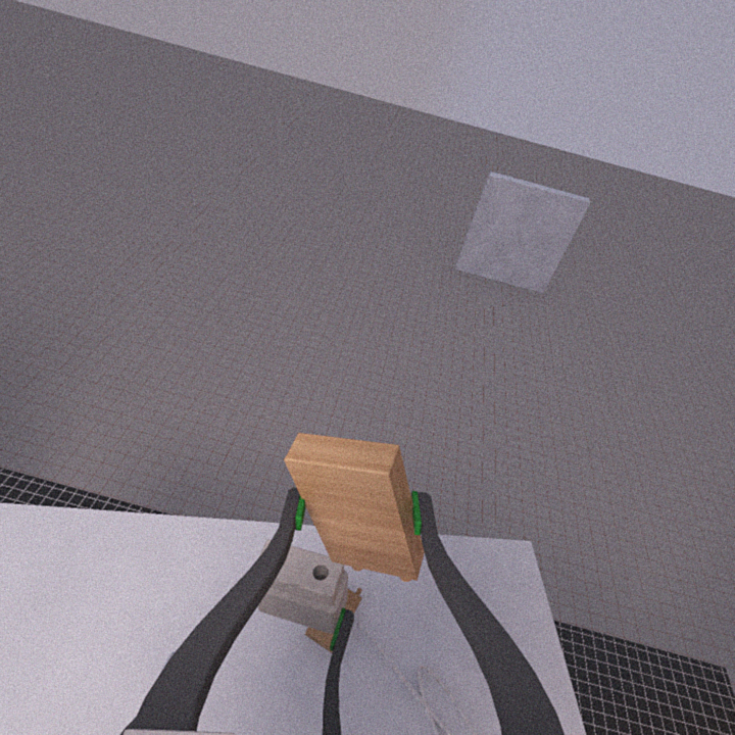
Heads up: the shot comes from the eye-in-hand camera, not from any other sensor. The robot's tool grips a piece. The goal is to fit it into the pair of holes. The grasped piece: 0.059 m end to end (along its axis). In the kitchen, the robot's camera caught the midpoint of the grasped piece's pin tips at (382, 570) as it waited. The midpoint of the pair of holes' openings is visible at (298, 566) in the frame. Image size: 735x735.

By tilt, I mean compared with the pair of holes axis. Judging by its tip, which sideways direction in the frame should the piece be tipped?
Left
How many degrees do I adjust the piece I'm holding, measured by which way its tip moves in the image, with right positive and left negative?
-13°
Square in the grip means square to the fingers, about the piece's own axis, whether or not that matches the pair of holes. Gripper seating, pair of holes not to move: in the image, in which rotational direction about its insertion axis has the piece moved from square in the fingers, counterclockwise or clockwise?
Clockwise
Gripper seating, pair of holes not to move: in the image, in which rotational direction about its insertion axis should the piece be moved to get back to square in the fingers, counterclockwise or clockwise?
Counterclockwise
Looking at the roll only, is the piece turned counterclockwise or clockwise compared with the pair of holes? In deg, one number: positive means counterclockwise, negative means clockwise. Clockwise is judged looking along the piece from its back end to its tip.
-3
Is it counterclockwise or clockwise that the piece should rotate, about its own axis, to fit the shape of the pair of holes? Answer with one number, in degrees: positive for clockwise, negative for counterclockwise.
-3
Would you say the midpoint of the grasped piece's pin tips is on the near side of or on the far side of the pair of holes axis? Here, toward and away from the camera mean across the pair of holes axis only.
Near side
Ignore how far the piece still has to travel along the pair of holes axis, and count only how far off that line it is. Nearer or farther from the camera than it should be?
nearer
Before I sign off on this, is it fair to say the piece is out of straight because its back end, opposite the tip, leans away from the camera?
Yes
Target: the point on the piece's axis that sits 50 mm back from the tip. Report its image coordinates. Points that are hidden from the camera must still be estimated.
(348, 473)
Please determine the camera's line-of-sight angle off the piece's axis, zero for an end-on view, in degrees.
30 deg
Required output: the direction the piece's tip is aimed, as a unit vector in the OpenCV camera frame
[0.19, 0.75, 0.63]
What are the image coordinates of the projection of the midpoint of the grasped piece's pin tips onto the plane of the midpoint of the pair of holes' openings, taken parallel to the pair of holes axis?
(380, 588)
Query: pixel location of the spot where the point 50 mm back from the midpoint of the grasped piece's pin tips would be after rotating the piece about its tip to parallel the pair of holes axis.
(393, 480)
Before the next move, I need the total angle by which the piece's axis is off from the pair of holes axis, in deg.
14 deg
